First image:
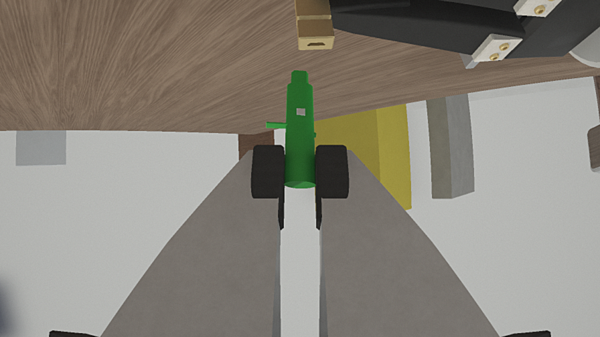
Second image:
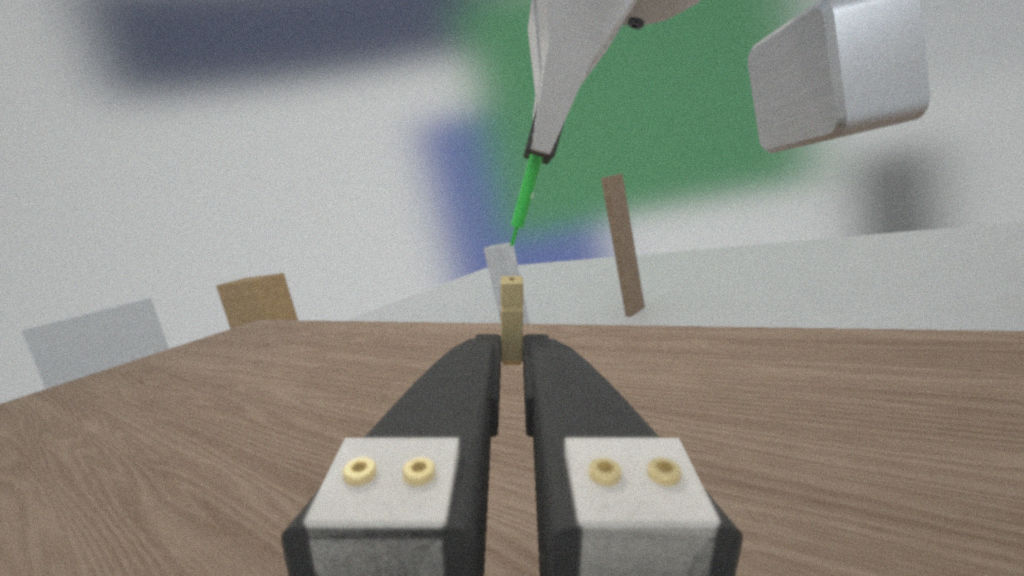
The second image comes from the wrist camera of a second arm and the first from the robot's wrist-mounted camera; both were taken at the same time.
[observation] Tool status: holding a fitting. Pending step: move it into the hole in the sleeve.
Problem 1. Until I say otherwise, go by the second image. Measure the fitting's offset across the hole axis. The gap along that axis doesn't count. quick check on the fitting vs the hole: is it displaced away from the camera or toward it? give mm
away from the camera, 5.1 mm
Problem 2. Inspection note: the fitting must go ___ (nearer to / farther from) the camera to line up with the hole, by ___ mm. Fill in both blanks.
Nearer to, 5.1 mm
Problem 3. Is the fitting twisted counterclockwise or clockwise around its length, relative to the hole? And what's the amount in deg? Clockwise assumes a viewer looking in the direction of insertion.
Clockwise, 5.2 deg
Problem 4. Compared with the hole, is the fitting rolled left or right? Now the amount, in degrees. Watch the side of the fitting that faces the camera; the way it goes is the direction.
Left, 5.2 deg
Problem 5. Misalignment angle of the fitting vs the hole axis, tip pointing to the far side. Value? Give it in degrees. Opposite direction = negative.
-4.2
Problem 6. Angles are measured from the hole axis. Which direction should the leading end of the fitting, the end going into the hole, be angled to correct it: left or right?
right
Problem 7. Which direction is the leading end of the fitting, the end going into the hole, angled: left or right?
left
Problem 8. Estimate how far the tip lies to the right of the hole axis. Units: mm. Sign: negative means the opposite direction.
-0.1
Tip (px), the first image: (299, 71)
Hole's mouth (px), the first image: (316, 44)
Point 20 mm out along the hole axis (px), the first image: (323, 109)
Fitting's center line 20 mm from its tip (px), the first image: (299, 133)
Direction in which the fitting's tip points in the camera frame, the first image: [0.00, -0.88, 0.47]
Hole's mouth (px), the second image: (511, 278)
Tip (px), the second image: (511, 245)
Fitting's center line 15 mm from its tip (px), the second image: (526, 193)
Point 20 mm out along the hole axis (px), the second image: (511, 206)
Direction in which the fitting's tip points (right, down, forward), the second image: [-0.27, 0.95, 0.13]
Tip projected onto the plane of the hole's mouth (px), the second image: (511, 275)
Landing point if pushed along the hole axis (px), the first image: (297, 45)
